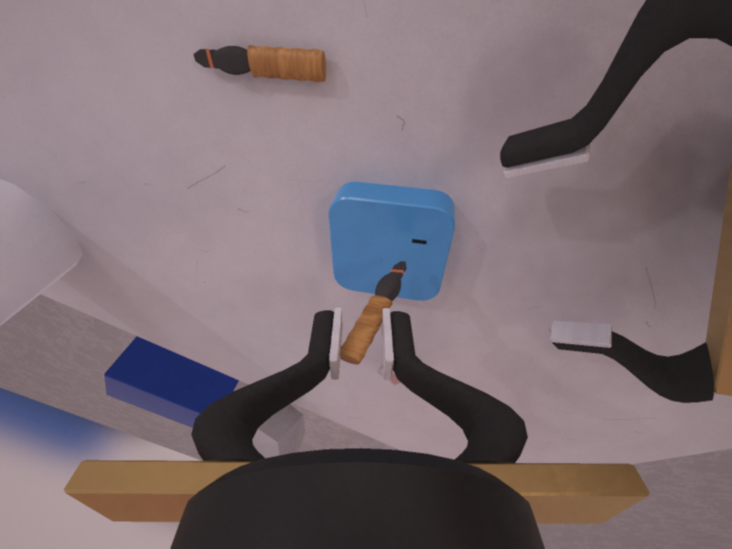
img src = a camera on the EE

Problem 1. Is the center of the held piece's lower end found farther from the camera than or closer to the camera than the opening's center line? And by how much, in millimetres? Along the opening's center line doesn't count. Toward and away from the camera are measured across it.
farther, 3.7 mm

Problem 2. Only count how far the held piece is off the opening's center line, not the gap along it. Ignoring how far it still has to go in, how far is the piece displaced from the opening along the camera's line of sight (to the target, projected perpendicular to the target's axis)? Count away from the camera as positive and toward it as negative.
+3.7 mm

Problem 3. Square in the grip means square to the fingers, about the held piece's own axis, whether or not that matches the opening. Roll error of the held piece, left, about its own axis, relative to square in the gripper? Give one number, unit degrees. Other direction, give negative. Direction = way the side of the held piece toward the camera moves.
23

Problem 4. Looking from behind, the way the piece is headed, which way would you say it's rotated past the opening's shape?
Counterclockwise.

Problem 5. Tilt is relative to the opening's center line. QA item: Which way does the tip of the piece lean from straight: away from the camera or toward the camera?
The tip leans 6° toward the camera.

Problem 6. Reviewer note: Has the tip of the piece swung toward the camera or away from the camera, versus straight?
The tip has swung 6° toward the camera.

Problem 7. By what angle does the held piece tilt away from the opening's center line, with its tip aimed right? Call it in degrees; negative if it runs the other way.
15

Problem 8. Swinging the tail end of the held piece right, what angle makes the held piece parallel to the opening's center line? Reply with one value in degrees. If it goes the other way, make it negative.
15

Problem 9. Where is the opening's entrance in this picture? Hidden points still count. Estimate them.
(419, 241)

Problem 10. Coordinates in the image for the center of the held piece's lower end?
(403, 261)

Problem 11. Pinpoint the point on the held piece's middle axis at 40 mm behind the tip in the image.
(358, 341)

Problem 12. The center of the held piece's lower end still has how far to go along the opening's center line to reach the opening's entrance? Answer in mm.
9.7 mm

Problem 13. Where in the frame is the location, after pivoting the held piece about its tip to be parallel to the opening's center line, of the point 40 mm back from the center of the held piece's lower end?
(389, 344)

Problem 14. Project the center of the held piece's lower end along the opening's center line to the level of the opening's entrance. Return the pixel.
(405, 246)

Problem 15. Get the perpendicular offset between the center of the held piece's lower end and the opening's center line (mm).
6.5 mm
